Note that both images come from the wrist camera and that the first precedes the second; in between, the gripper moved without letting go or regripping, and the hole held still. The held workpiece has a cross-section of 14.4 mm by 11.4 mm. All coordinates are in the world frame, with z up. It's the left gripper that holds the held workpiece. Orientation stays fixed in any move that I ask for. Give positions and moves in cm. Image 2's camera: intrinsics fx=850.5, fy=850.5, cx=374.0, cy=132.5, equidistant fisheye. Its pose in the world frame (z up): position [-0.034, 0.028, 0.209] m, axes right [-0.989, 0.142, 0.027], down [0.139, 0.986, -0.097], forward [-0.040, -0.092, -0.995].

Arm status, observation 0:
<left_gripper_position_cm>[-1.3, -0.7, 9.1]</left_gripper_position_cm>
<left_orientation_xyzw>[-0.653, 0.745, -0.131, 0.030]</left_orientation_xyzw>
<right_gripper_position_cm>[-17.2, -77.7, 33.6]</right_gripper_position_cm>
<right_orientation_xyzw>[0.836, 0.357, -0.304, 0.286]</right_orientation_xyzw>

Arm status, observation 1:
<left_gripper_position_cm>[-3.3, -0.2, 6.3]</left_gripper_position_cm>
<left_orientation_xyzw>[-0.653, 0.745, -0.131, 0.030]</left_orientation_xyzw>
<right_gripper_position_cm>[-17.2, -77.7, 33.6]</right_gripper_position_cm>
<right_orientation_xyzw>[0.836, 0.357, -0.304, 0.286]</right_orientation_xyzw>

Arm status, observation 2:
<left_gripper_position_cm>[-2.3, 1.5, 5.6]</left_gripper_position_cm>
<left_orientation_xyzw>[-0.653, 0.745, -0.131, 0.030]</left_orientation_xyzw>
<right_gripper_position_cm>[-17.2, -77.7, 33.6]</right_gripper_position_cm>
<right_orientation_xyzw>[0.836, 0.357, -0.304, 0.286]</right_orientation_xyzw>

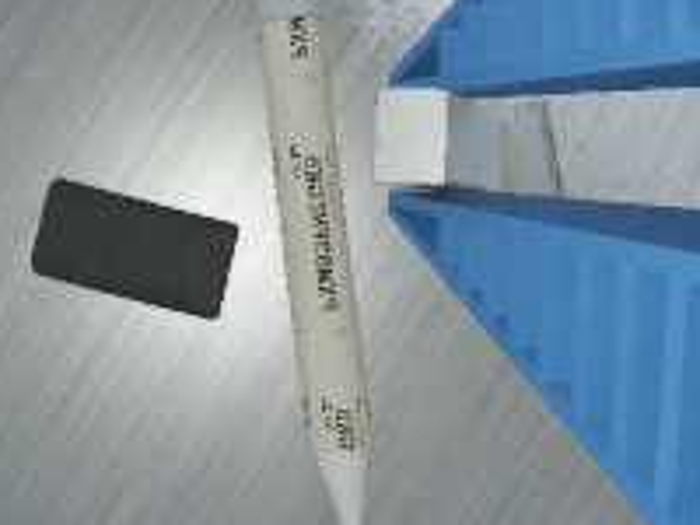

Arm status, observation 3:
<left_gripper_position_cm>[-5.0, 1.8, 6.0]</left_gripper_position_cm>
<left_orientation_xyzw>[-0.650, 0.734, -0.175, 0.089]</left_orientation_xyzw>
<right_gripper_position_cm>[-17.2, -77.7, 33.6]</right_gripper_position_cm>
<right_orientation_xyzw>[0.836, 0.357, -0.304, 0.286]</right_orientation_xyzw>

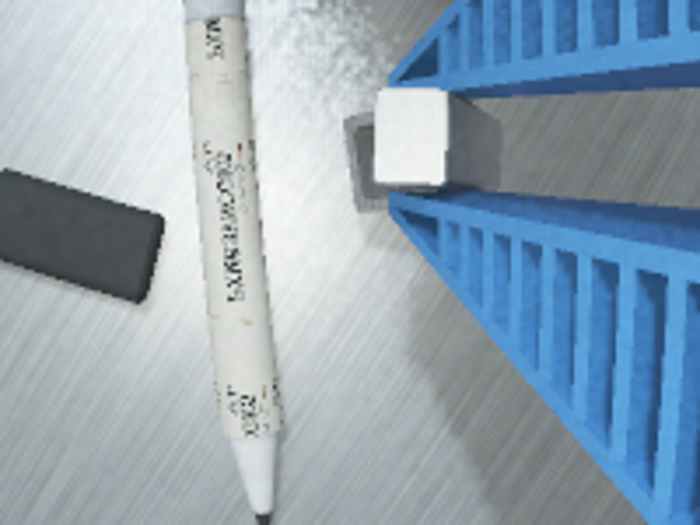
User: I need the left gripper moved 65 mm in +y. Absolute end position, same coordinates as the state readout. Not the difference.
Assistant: [-5.0, 8.3, 6.0]
